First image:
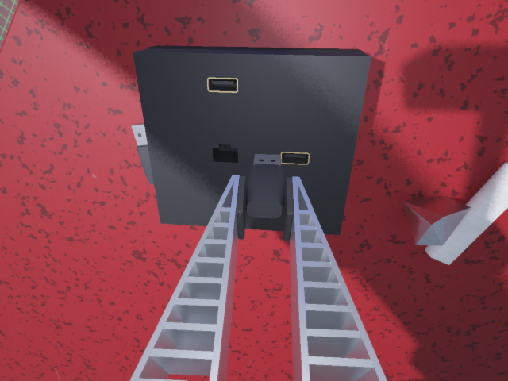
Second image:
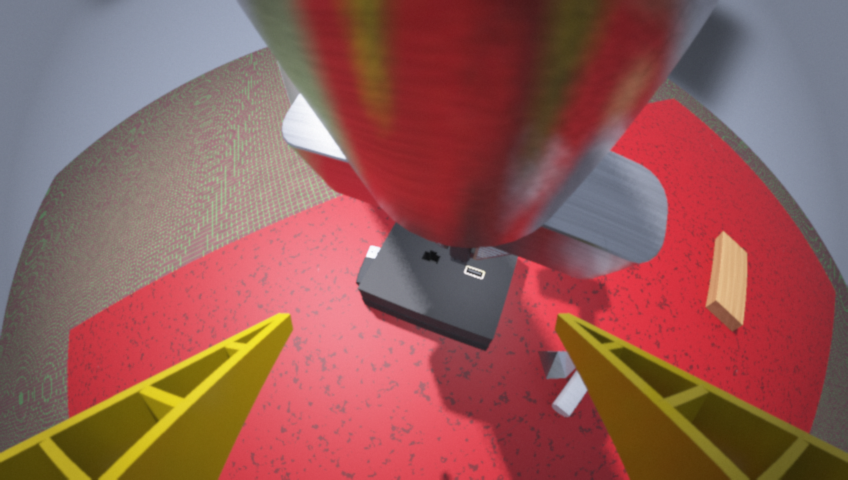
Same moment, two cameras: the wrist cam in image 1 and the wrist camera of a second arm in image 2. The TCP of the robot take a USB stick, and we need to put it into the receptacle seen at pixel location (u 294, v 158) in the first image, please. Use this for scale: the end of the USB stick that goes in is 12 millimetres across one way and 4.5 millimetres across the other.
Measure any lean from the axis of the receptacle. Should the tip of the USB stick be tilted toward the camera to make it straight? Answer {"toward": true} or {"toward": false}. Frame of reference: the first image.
{"toward": false}
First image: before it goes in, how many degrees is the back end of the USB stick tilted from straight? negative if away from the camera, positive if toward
-9°
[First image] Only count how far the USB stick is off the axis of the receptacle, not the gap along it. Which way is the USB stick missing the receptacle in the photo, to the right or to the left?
It's missing it to the left.
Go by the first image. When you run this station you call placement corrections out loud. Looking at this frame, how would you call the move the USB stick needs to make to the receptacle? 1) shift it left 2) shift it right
2
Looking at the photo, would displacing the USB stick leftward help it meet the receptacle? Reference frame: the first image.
No
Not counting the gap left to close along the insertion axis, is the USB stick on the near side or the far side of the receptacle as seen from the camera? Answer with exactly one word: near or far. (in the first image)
near
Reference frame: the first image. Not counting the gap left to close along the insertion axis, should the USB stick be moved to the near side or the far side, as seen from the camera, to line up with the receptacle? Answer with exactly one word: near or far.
far
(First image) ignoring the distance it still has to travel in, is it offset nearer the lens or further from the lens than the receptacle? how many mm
nearer the lens, 1.9 mm
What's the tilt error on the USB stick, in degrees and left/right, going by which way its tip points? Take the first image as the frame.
2° left
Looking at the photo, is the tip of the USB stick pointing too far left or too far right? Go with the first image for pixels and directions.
It's pointing too far left.
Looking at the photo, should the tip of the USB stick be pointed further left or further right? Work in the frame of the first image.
It should be pointed further right.
